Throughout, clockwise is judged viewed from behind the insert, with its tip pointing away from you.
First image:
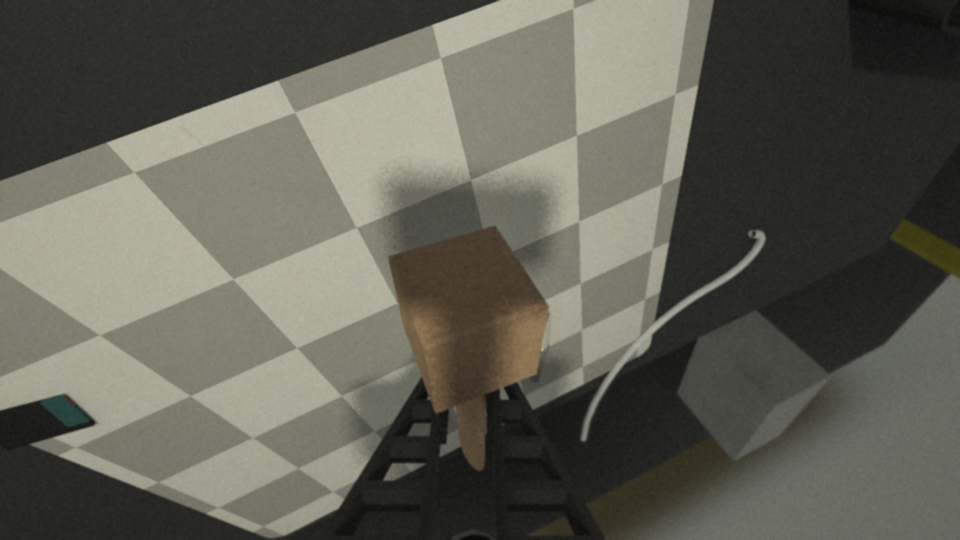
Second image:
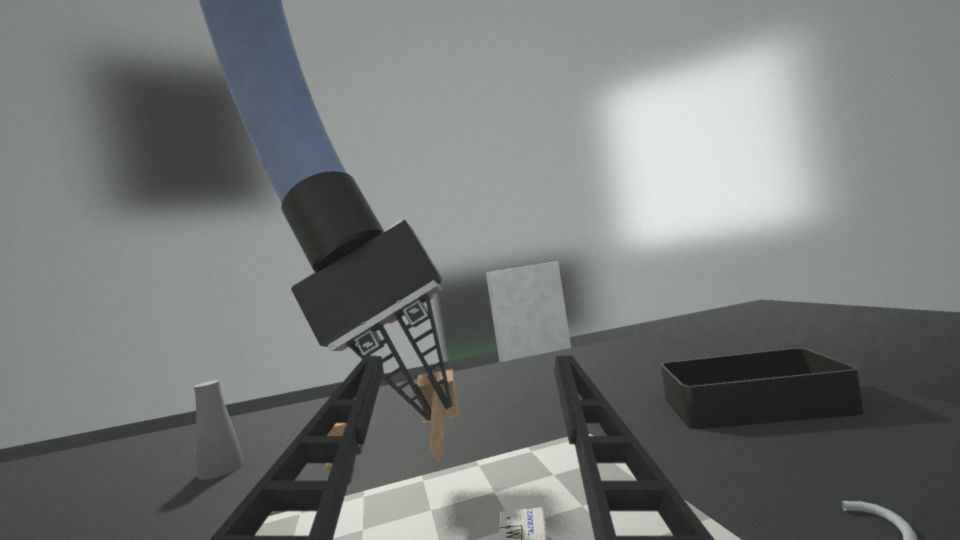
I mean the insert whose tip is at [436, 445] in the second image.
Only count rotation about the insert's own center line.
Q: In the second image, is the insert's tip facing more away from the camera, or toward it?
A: Toward
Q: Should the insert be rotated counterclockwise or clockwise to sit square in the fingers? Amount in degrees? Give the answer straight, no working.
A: Clockwise, 23°
